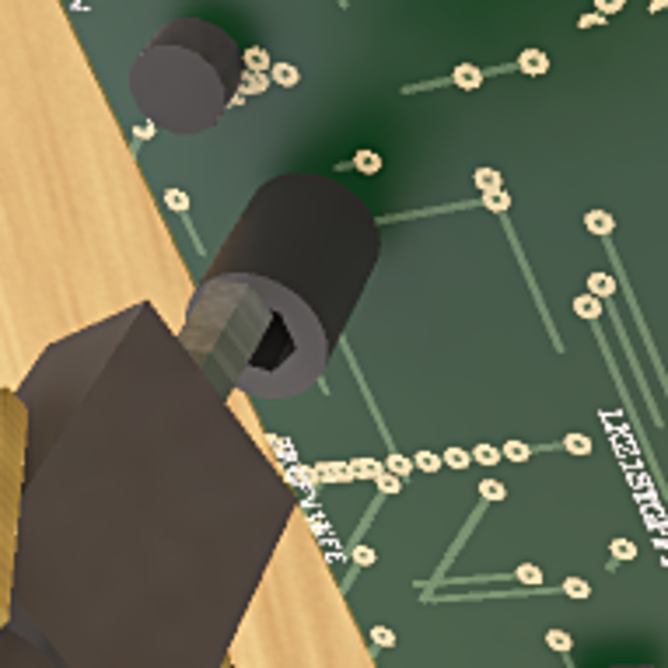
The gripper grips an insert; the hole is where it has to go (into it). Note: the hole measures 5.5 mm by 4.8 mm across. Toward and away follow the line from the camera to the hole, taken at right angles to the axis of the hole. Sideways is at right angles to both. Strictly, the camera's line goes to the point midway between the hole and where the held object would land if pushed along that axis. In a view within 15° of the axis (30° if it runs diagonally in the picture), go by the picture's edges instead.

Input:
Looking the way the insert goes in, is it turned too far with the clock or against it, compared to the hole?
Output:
Against it
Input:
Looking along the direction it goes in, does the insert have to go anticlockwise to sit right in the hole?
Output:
No
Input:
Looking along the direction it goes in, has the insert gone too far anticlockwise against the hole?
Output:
Yes
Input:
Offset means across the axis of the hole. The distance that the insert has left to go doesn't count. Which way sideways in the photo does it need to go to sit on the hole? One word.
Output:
right
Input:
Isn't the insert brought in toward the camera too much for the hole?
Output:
Yes
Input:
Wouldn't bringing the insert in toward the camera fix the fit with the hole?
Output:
No
